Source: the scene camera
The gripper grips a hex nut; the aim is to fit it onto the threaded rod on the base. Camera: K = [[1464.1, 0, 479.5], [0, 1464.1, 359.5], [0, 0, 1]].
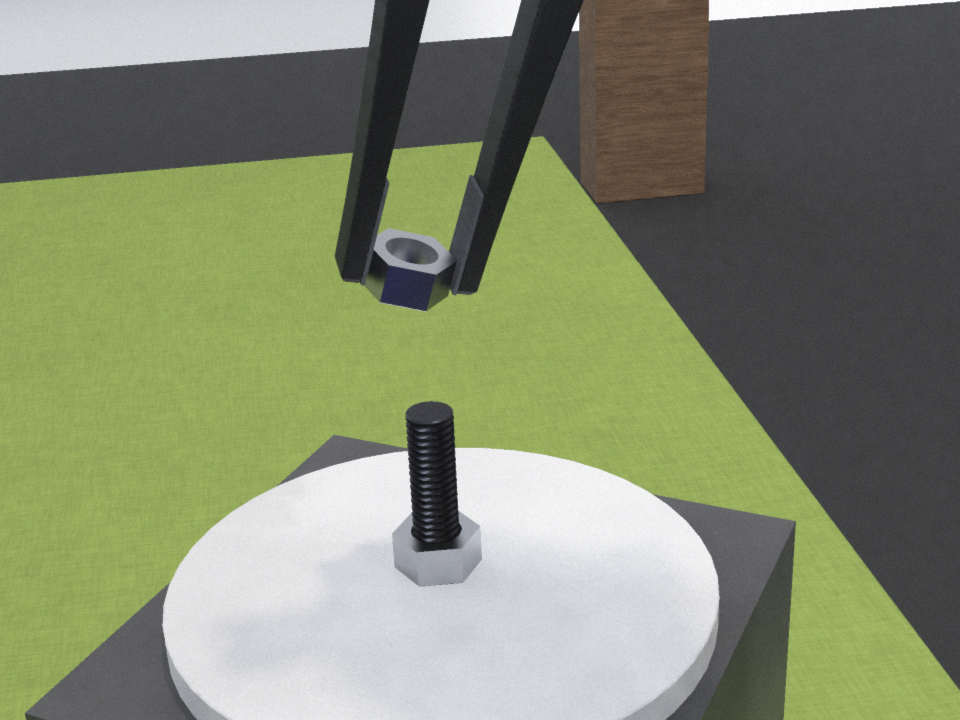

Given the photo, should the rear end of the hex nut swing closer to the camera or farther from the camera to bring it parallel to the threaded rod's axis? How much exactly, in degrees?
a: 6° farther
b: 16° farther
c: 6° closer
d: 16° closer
a
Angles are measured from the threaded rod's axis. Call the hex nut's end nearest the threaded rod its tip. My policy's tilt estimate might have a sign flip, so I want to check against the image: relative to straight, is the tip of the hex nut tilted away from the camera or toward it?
The tip is tilted away from the camera.
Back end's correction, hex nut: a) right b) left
b
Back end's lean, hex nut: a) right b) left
a
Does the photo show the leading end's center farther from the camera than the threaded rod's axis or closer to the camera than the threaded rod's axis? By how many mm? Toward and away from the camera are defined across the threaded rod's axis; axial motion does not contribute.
10 mm farther
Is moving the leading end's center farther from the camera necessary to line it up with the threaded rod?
no
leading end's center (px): [402, 288]
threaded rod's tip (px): [429, 411]
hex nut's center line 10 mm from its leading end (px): [411, 251]
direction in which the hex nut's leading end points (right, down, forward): [-0.25, 0.84, 0.49]
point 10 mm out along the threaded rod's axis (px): [427, 373]
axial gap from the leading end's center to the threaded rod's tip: 28 mm
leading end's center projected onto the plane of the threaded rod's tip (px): [409, 393]
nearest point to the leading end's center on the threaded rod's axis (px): [422, 303]
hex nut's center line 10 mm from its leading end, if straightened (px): [399, 248]
